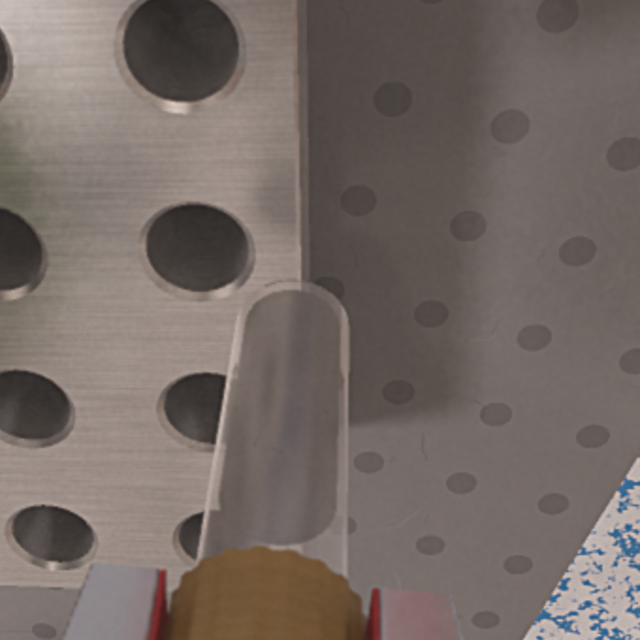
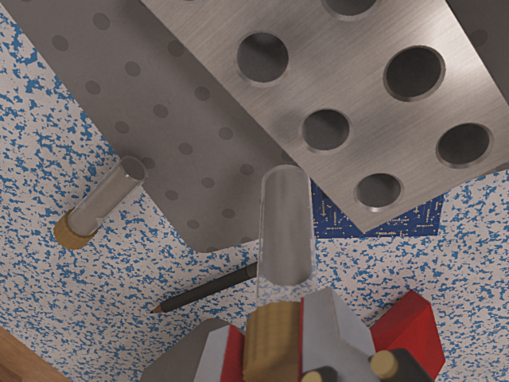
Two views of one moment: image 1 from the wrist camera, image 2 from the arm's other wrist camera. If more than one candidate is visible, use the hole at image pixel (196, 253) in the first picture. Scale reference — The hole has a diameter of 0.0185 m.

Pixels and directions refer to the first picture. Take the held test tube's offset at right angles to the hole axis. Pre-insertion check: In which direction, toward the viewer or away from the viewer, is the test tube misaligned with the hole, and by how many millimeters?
Toward the viewer, 1.3 mm

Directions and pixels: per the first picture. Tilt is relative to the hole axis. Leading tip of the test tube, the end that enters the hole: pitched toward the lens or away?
Away

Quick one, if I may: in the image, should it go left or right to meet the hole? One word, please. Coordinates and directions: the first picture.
left
